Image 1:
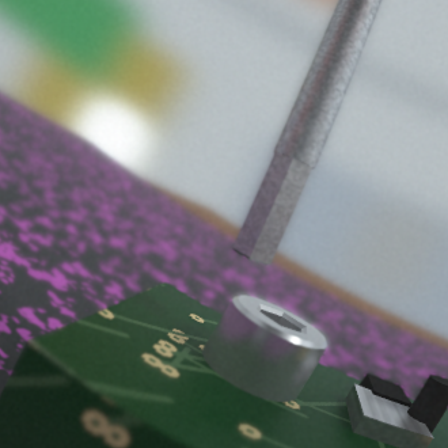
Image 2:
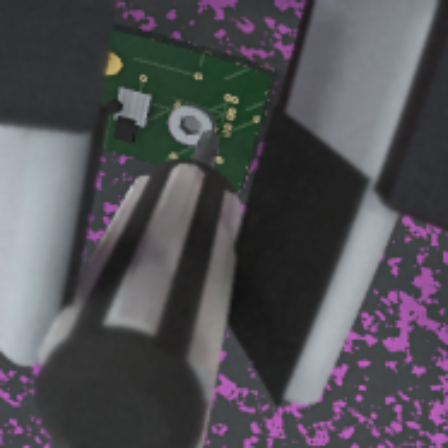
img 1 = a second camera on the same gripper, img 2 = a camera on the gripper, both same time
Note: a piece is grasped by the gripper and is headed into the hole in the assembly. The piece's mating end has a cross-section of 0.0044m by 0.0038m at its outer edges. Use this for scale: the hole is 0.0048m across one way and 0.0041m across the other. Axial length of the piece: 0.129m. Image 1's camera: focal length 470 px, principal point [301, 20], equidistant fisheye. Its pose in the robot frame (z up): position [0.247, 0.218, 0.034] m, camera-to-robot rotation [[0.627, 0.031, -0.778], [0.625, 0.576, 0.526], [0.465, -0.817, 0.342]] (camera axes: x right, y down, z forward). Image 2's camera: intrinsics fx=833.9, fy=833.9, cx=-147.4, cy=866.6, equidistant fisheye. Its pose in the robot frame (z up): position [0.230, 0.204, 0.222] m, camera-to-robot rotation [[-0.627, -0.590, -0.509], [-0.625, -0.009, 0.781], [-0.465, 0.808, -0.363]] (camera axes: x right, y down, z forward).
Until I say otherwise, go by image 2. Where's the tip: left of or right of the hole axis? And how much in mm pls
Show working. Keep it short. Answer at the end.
Tip at [210, 138], hole at [189, 126]
Gap along the axis ≈ 3.7 mm
Pushed straight in, it lands at [212, 135]
Its miss has a component of 24.7 px right
Scale that way ≈ 4.77 px/mm
Offset = 24.7 / 4.77 = 5.2 mm
Answer: 5.2 mm right

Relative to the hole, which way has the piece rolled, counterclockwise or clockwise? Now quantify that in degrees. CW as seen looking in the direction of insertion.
Can't tell exactly from this view: probably between 11° clockwise and 18° counterclockwise. A closer look or another angle would help.

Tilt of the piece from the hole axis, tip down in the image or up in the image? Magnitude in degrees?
1° up
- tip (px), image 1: [251, 257]
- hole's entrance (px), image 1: [282, 318]
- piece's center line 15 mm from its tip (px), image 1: [314, 113]
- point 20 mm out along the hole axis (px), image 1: [382, 129]
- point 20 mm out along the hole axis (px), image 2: [172, 140]
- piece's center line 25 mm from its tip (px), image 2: [202, 163]
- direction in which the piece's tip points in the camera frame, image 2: [0.38, -0.85, 0.37]
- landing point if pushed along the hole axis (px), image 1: [232, 291]
